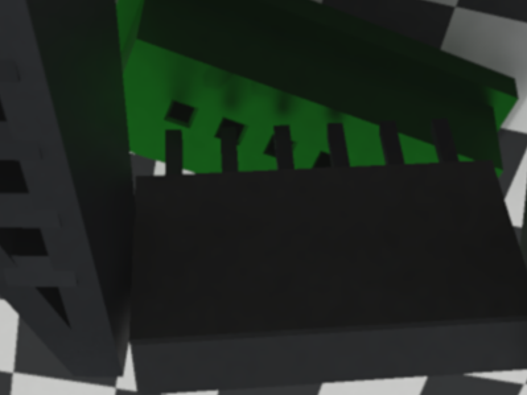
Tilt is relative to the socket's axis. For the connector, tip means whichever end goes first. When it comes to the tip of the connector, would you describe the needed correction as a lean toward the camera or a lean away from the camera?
Toward
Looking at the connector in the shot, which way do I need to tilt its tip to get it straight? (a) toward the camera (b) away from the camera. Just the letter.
a
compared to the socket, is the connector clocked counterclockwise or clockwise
counterclockwise
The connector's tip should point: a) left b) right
b
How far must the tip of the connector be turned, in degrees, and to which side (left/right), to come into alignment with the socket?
5 degrees, right
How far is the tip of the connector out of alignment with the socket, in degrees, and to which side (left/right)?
5 degrees, left
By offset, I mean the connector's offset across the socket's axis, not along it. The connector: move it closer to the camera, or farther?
Farther
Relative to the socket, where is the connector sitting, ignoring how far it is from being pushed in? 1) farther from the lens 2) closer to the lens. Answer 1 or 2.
2
